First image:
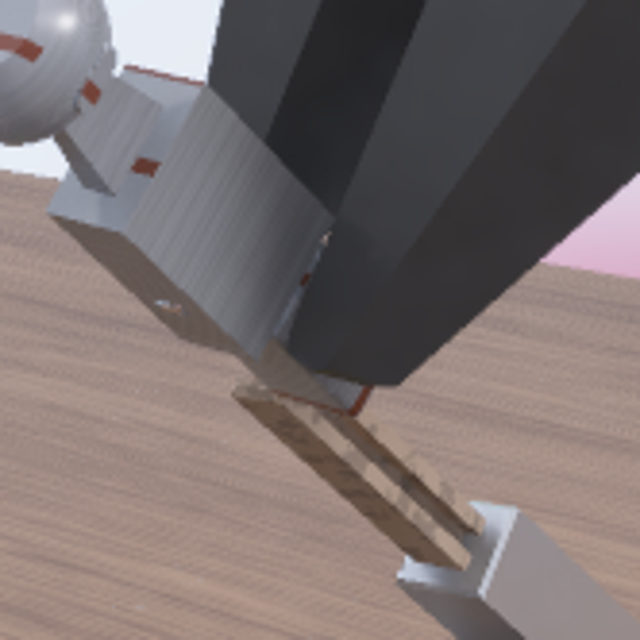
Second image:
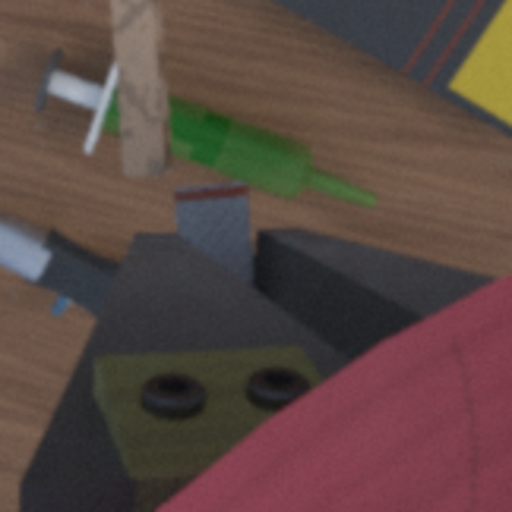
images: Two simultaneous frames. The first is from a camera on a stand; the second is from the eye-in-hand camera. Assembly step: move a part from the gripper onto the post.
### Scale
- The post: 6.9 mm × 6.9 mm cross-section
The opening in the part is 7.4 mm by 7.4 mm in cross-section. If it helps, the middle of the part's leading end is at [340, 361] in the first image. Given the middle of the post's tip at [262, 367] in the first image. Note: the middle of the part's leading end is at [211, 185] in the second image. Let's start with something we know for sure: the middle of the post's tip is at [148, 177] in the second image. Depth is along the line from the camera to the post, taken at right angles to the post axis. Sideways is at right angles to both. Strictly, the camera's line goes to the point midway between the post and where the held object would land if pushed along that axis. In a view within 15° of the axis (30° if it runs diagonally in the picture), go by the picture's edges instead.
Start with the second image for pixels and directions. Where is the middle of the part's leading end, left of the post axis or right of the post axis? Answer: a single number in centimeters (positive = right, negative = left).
1.0
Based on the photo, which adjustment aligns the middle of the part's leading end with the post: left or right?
Left
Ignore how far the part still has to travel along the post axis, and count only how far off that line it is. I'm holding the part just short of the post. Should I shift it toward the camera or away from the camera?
I should shift it away from the camera.
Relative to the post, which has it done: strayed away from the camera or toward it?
toward
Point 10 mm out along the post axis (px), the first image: [221, 329]
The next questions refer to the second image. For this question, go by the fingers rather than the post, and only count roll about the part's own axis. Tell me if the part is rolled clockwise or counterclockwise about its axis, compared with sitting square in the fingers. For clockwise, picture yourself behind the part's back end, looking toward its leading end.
Counterclockwise
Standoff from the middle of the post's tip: 0.2 cm
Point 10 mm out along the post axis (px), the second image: [152, 236]
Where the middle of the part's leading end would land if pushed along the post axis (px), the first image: [348, 369]
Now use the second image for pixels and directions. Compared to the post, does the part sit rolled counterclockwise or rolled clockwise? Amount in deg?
7 deg clockwise
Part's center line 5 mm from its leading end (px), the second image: [213, 215]
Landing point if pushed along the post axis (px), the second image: [210, 172]
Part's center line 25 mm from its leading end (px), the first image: [239, 261]
